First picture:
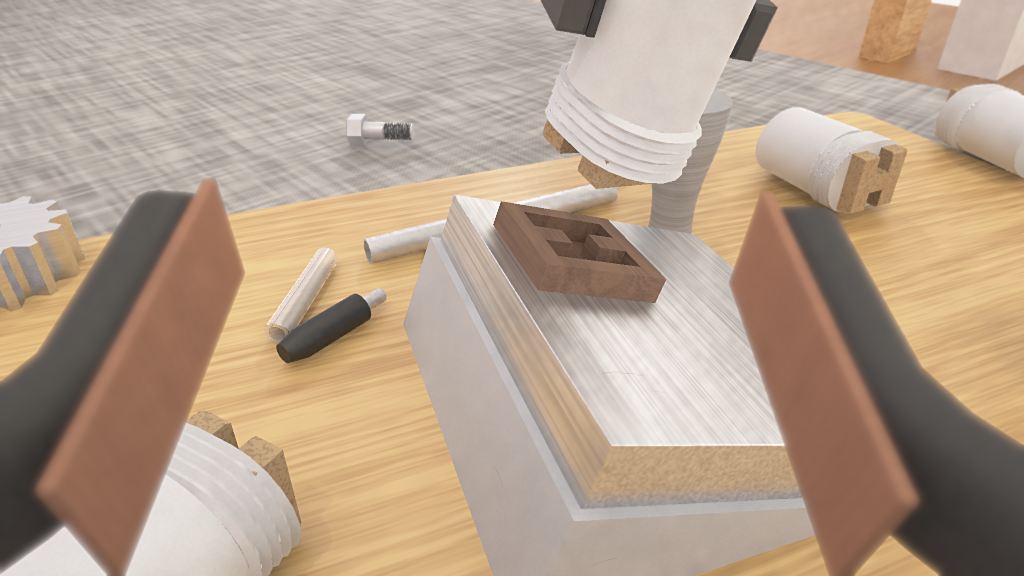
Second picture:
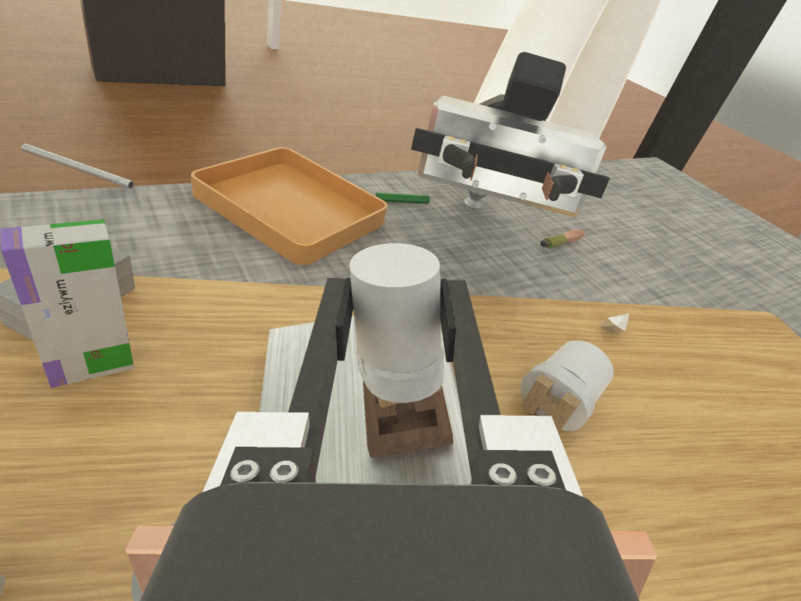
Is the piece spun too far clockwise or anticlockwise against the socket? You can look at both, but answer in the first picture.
anticlockwise
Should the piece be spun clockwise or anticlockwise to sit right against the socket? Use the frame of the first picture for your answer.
clockwise
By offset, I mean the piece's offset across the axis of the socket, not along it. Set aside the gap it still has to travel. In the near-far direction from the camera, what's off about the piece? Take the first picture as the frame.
It's too far from the camera.
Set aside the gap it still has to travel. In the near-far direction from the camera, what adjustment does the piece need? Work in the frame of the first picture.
Move it nearer the camera.
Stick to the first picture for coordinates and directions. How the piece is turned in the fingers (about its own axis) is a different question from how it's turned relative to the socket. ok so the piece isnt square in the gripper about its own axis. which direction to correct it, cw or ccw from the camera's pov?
cw
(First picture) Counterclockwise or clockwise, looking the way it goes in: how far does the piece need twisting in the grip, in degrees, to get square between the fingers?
clockwise, 21 degrees
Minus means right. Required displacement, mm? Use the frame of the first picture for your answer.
-2.0 mm
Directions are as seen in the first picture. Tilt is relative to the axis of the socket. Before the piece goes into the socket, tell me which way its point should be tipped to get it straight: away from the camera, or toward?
Toward
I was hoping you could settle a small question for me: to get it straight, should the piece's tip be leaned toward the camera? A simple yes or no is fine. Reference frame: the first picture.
Yes
